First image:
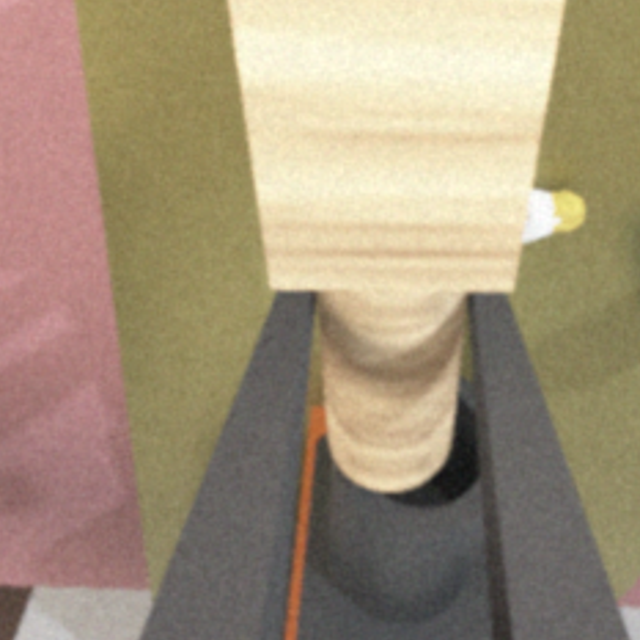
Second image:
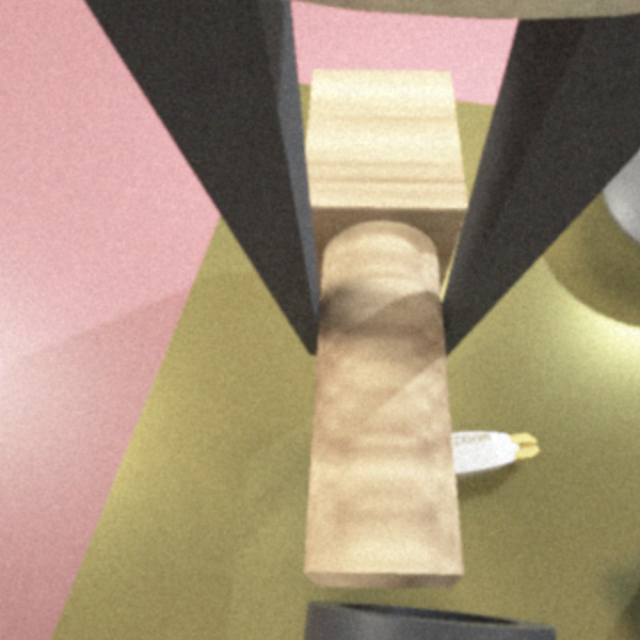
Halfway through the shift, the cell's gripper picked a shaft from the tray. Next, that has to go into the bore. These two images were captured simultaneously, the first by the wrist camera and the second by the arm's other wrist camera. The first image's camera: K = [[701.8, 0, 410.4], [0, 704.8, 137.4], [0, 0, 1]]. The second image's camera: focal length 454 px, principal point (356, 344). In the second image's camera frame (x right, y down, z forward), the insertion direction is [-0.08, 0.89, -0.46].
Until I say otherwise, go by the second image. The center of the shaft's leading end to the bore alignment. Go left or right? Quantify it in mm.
7.2 mm right

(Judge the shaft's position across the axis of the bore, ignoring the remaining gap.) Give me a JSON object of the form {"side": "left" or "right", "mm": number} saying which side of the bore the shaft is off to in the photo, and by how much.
{"side": "left", "mm": 7.2}

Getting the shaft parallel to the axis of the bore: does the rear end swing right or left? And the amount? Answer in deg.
4° right

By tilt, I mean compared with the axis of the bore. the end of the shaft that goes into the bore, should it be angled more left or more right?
left

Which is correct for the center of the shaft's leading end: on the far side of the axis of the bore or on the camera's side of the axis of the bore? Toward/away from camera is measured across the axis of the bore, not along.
camera's side
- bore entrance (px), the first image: (421, 440)
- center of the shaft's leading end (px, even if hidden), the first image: (389, 433)
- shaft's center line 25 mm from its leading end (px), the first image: (391, 367)
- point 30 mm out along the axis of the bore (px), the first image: (436, 361)
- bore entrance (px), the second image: (425, 613)
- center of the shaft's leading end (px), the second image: (383, 586)
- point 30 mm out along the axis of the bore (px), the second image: (427, 436)
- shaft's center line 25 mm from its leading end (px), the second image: (381, 440)
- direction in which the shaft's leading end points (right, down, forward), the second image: [-0.02, 0.89, -0.46]
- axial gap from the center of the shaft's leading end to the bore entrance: 3.3 mm
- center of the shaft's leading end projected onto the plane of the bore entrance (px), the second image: (382, 609)
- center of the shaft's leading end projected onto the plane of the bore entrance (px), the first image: (388, 441)
